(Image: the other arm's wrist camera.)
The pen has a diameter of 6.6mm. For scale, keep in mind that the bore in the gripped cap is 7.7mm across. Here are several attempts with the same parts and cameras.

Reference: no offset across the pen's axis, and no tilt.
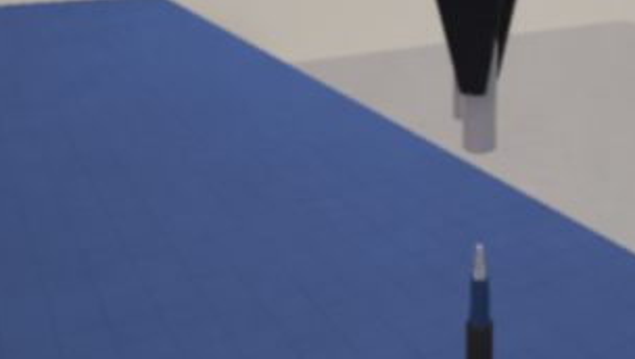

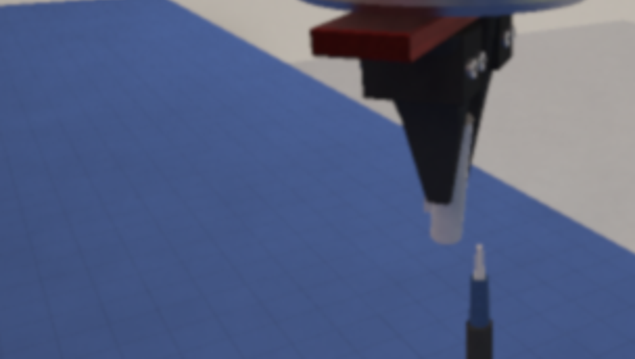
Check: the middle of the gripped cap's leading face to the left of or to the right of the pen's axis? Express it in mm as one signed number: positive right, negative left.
-10
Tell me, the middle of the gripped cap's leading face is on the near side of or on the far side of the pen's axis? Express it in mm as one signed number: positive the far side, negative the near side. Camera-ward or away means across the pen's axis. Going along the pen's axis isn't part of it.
6
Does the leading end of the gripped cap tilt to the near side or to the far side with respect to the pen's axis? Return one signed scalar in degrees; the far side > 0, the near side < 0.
14
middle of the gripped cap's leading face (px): (446, 234)
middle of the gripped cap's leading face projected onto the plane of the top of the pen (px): (446, 238)
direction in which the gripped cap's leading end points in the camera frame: [-0.11, 0.79, 0.60]

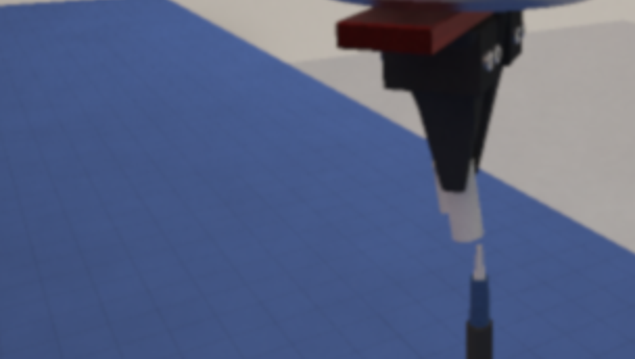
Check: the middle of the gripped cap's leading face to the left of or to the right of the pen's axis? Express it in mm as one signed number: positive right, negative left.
-3
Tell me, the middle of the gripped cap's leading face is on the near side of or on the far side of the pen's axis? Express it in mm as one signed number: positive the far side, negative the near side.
5
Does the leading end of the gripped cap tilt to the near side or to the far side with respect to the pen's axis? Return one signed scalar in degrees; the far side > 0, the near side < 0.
-4
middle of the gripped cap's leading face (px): (468, 236)
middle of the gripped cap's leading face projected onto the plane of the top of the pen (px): (468, 238)
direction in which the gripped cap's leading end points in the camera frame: [0.12, 0.93, 0.34]

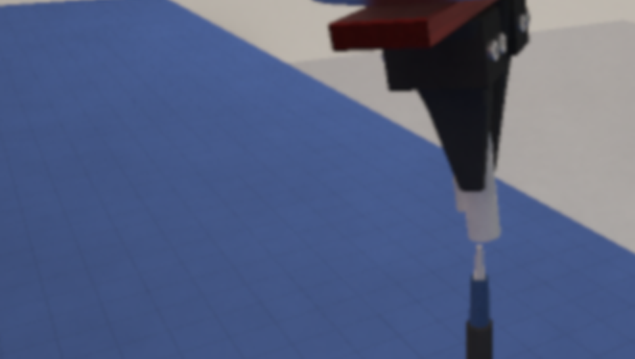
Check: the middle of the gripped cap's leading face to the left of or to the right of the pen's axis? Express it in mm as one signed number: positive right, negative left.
2
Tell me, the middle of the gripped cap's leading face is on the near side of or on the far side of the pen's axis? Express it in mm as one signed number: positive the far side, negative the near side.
0
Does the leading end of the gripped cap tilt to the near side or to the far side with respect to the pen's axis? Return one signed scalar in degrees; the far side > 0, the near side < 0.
0
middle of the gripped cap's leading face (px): (484, 235)
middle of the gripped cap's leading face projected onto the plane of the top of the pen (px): (484, 246)
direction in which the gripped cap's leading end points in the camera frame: [0.09, 0.92, 0.39]
